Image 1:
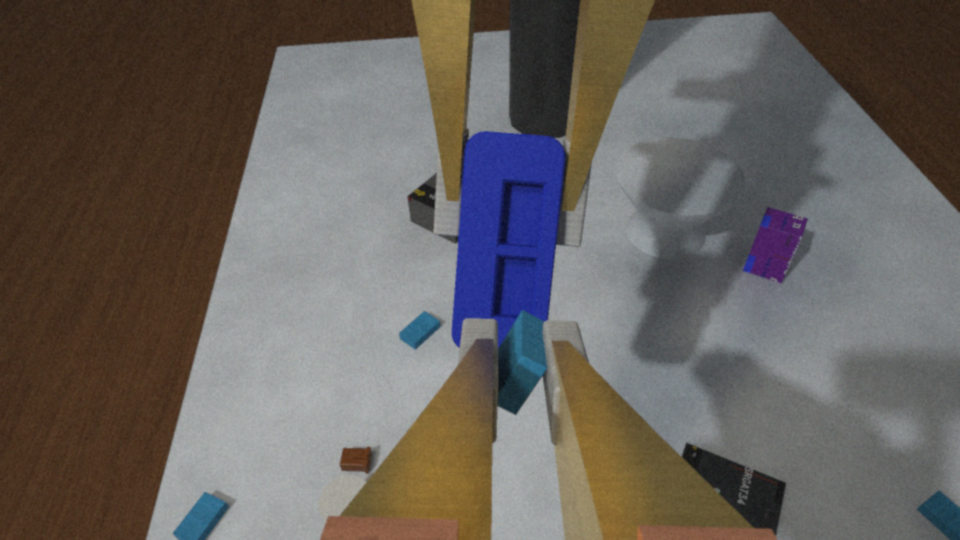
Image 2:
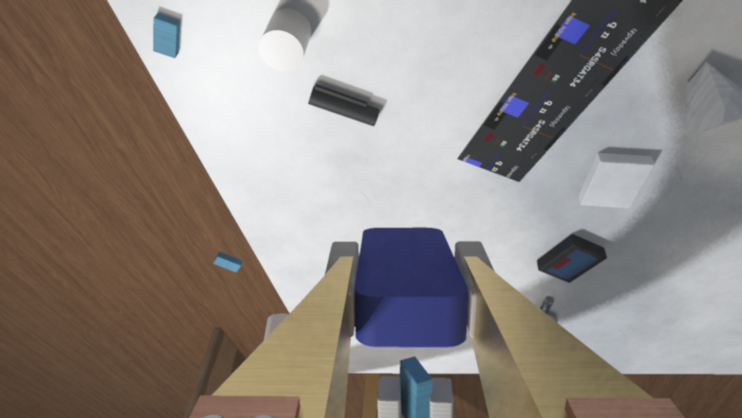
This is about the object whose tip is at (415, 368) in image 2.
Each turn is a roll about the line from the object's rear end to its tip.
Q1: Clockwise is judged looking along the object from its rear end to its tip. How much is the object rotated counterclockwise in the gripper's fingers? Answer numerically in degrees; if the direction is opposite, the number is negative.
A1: -28
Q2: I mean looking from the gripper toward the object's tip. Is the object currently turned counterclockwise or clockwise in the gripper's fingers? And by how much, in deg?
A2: clockwise, 28°
